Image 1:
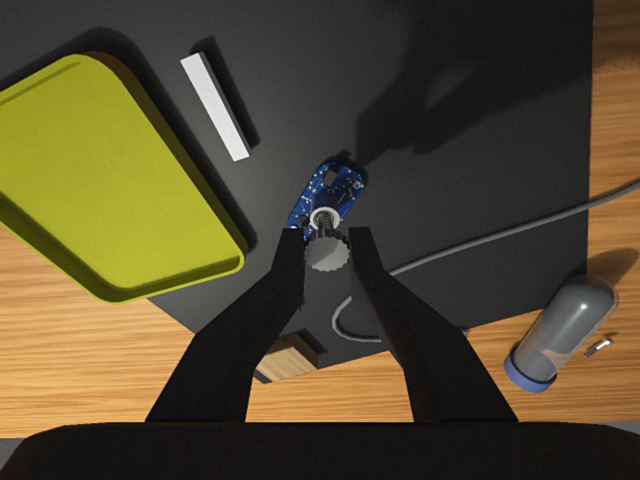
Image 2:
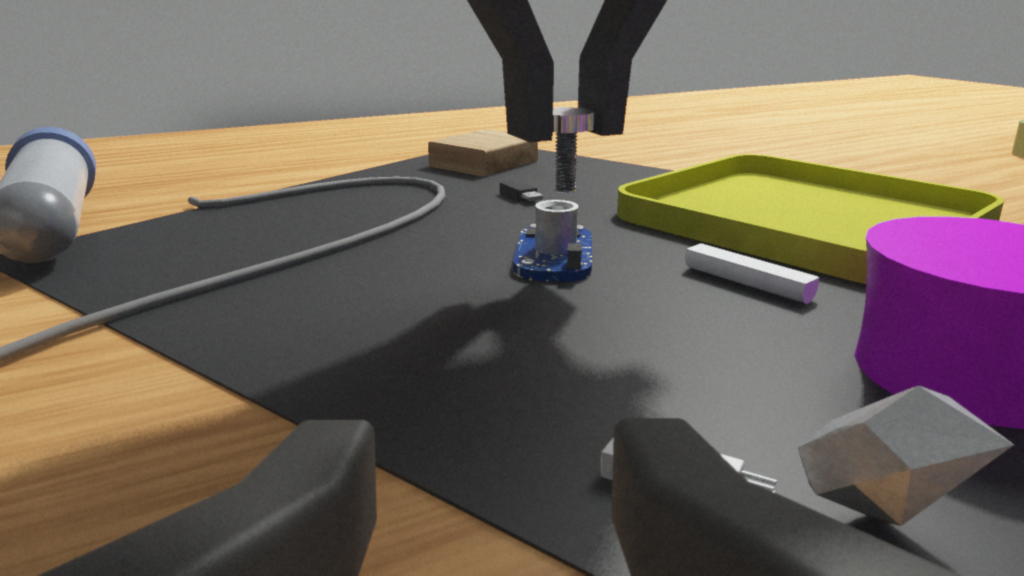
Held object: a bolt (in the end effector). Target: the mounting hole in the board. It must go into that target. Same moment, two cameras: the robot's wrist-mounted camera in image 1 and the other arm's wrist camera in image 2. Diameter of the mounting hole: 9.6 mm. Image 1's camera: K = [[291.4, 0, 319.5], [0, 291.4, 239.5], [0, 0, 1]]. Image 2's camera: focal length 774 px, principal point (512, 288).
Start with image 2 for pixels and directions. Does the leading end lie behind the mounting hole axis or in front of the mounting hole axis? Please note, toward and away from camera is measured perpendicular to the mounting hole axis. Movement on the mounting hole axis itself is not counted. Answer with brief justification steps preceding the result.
Image 2: leading end at (565, 190), mounting hole at (556, 205)
Image 1: leading end at (325, 217), mounting hole at (324, 219)
Let g be the gap along the axis, d the offset away from image 2's camera, and s the offset to the right in image 2
s ≈ 2.7 mm
In image 2 it looks 5.4 mm out along the axis: 0.96 g + 0.27 d = 5.4
In image 1 it looks -1.2 mm out along the axis: 0.56 g + 0.73 d - 0.4 s = -1.2
Solving: g = 7.2 mm, d = -5.7 mm
So: in front
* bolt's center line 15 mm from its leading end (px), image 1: (326, 236)
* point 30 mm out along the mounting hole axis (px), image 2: (559, 122)
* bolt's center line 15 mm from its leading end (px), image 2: (566, 148)
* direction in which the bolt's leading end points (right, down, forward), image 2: [0.00, 0.93, 0.37]
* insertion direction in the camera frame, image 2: [0.00, 0.93, 0.37]
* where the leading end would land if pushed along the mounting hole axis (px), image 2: (564, 210)
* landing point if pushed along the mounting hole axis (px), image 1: (325, 209)
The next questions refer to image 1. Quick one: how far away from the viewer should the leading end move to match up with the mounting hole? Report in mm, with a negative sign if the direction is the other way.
6.4
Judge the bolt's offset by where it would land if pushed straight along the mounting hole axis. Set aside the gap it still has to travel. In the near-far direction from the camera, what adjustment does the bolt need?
Move it farther from the camera.
